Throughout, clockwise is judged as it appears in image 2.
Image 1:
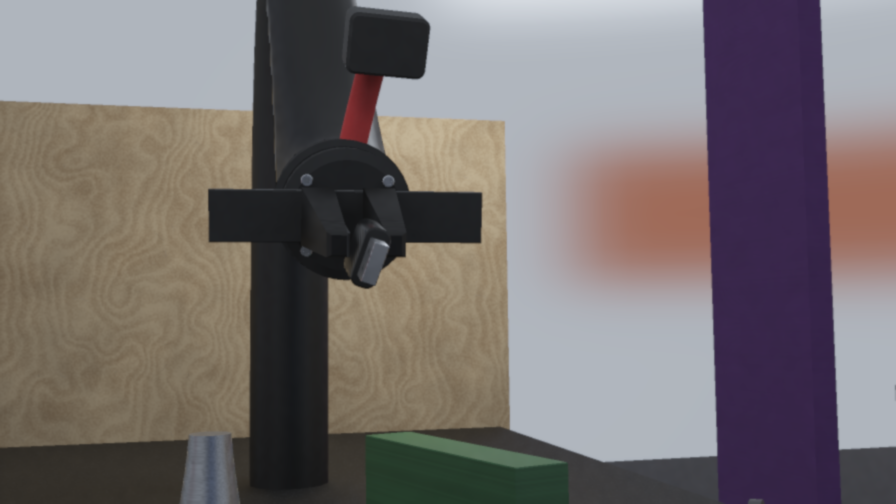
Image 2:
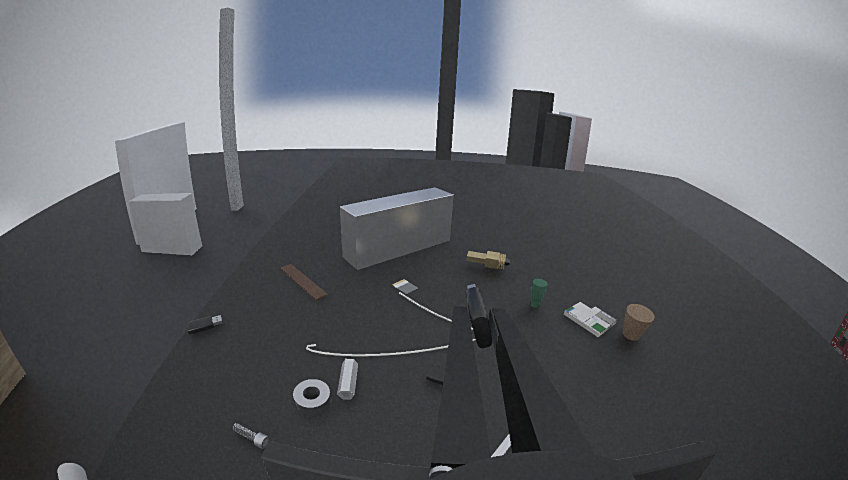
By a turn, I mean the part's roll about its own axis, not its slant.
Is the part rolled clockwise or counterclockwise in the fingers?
counterclockwise
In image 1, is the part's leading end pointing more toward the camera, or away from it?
toward
